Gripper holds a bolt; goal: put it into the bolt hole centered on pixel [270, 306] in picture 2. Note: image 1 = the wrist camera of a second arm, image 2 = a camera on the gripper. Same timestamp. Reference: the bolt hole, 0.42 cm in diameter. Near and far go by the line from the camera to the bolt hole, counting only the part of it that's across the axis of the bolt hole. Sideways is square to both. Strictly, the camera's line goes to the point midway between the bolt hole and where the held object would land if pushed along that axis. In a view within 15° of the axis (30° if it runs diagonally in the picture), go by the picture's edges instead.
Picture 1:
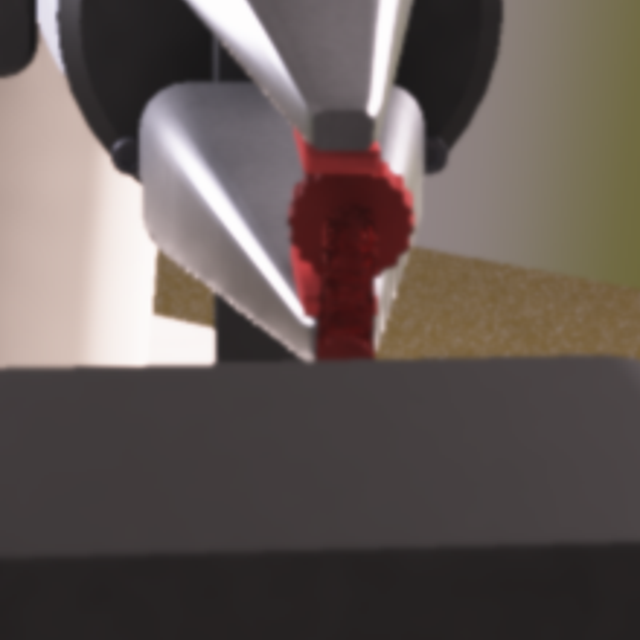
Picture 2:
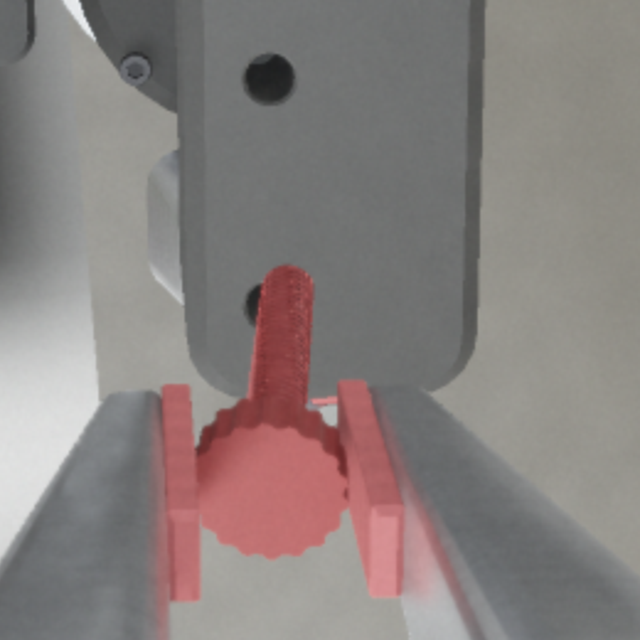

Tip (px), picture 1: (344, 364)
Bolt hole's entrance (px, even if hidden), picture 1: (527, 468)
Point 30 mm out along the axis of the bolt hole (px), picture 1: (432, 304)
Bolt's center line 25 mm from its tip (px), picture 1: (351, 214)
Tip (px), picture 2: (288, 286)
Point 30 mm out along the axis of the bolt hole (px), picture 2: (306, 460)
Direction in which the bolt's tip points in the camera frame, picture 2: [0.11, -0.34, 0.93]
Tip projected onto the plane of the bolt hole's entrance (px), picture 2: (269, 217)
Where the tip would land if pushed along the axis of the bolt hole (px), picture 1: (385, 469)

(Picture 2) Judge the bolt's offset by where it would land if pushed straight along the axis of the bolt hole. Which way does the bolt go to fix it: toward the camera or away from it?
Away from the camera, 7.8 mm.

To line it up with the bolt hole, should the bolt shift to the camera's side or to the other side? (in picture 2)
the other side

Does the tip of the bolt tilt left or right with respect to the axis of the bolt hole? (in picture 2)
Right

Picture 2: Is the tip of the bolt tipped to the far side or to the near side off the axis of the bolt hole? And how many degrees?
Near side, 6.6°

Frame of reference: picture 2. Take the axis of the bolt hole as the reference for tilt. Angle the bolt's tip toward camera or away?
away

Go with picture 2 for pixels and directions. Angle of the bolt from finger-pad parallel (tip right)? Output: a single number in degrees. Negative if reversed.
7.9
